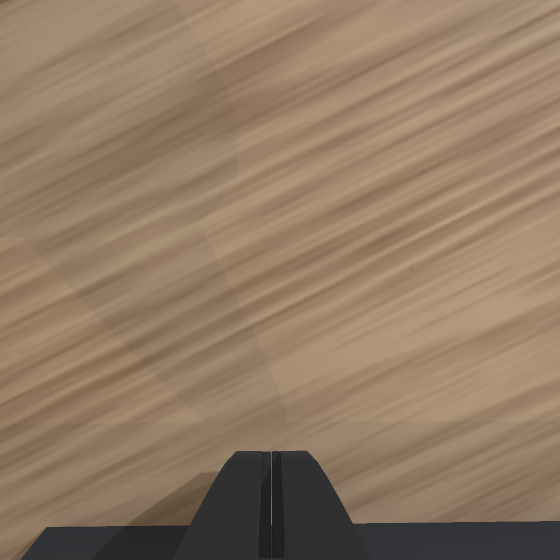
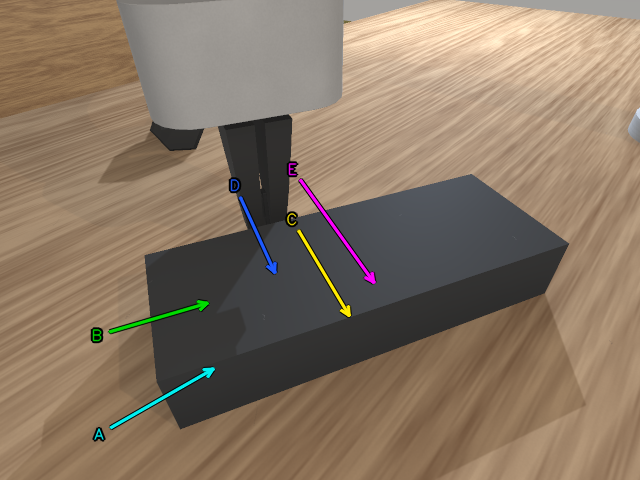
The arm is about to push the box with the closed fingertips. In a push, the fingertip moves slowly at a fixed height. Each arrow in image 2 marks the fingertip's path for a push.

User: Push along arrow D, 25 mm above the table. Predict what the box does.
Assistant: It slides, and turns counterclockwise by about 15° (seen from above).

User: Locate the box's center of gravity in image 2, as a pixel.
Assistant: [356, 275]
